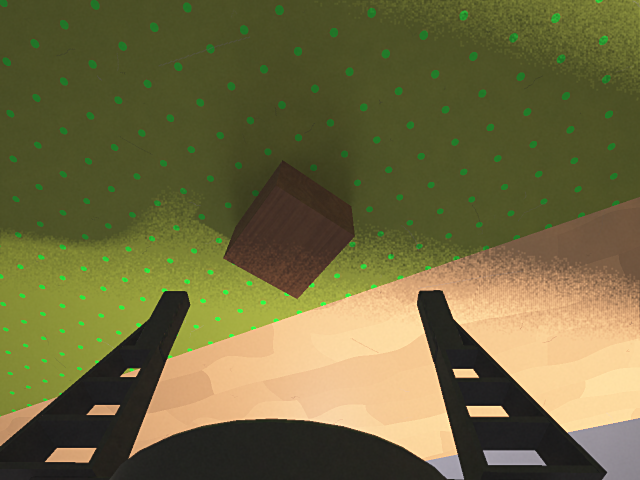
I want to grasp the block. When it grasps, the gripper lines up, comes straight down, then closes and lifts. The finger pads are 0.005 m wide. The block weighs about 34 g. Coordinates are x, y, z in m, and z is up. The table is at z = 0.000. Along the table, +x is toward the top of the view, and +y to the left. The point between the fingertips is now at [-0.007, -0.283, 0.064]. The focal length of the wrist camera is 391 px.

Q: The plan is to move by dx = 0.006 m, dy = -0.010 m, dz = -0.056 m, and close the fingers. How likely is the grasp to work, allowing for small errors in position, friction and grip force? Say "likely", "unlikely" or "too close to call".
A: too close to call

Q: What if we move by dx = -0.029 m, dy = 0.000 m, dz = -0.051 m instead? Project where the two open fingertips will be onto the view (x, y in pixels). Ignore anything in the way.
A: [227, 277] and [391, 276]

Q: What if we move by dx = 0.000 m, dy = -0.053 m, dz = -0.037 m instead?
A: [326, 246] and [517, 245]

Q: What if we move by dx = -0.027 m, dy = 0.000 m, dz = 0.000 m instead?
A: [200, 346] and [408, 346]

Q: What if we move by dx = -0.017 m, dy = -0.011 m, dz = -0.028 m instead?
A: [237, 287] and [425, 286]
